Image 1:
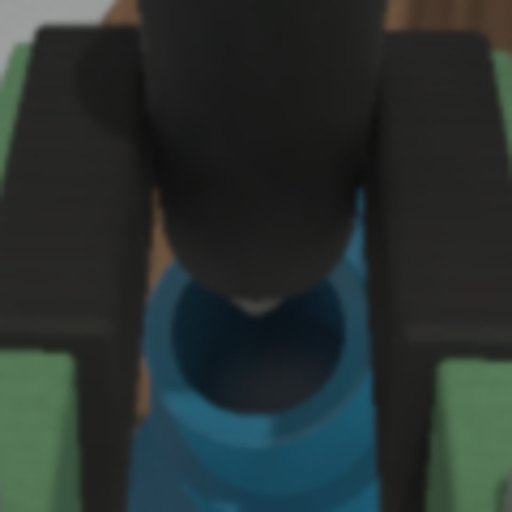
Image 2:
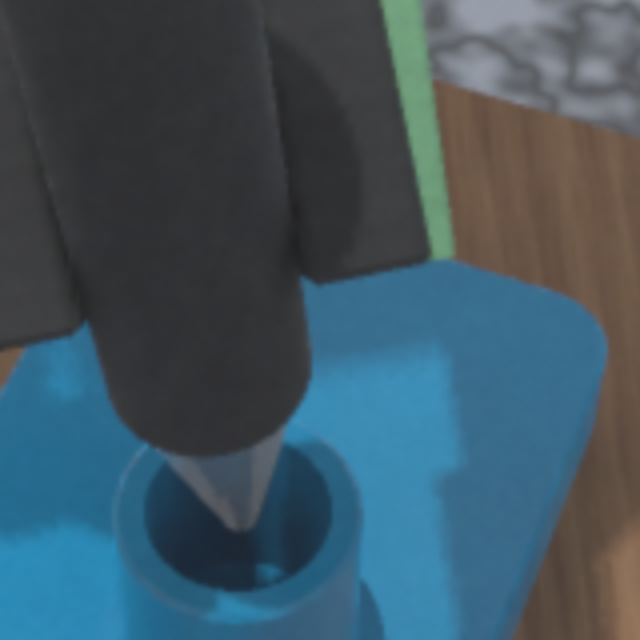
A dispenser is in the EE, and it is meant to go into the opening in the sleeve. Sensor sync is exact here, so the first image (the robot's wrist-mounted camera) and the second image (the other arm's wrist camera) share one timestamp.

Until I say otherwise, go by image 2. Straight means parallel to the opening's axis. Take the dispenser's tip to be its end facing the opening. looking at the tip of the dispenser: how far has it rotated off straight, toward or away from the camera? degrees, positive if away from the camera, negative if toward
+3°
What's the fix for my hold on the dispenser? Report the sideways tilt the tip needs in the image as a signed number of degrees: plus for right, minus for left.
-5°
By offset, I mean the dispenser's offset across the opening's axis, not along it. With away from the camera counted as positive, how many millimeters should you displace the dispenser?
1.6 mm
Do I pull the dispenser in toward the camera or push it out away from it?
Push it out away from the camera, 1.6 mm.
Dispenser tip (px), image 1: [256, 299]
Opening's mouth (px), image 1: [257, 330]
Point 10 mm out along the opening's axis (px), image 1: [242, 288]
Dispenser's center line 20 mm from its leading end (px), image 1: [258, 190]
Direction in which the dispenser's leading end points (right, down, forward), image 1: [0.00, 0.36, 0.93]
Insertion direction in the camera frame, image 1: [0.10, 0.32, 0.94]
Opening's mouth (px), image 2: [237, 509]
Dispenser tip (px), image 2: [240, 516]
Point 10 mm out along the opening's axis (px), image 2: [235, 419]
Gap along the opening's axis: 1.9 mm
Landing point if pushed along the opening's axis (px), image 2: [240, 531]
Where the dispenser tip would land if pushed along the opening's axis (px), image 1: [259, 306]
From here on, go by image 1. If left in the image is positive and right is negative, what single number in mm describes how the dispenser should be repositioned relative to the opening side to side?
+0.6 mm
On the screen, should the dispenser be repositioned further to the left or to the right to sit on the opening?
It should be repositioned further to the left.
